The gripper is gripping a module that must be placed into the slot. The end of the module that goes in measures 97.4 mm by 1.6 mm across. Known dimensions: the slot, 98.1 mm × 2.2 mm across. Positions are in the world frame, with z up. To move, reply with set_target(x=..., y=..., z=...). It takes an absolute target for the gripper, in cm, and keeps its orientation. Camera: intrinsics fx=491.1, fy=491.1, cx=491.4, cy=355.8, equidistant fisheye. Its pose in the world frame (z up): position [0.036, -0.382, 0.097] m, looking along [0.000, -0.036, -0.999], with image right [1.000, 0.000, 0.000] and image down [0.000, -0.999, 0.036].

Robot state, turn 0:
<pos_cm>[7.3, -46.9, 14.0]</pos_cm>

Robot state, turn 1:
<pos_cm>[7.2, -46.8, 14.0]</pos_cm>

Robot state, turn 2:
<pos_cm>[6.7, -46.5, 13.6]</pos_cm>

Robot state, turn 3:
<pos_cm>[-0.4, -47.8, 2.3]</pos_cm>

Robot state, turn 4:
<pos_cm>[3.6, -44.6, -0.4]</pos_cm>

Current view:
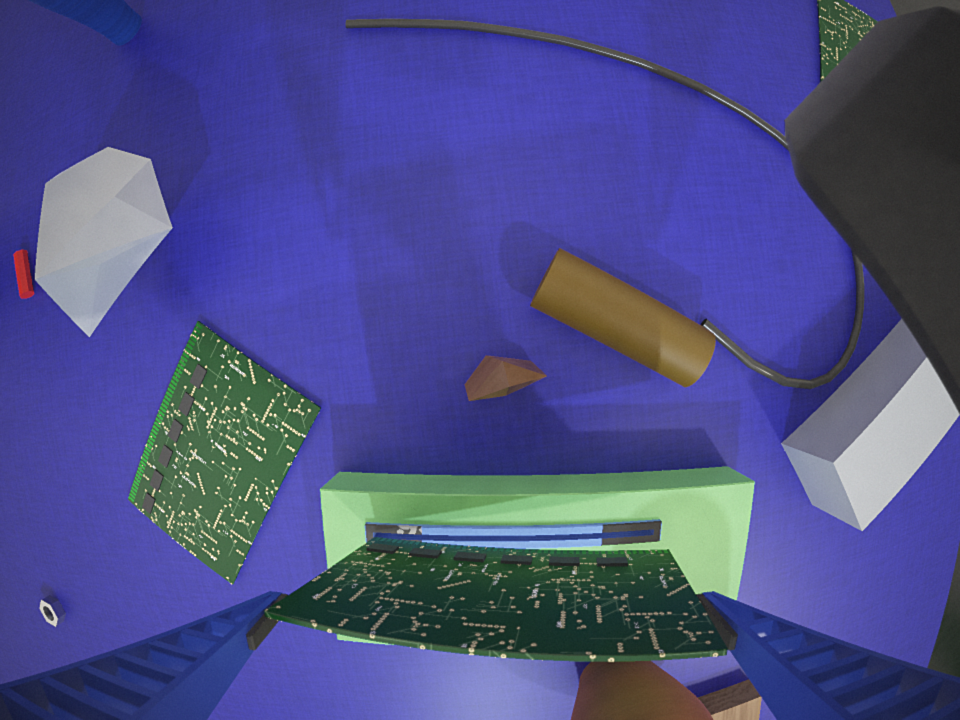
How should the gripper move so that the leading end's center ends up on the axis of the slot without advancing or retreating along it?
set_target(x=3.6, y=-44.6, z=-0.4)
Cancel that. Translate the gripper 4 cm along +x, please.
set_target(x=7.6, y=-44.6, z=-0.4)
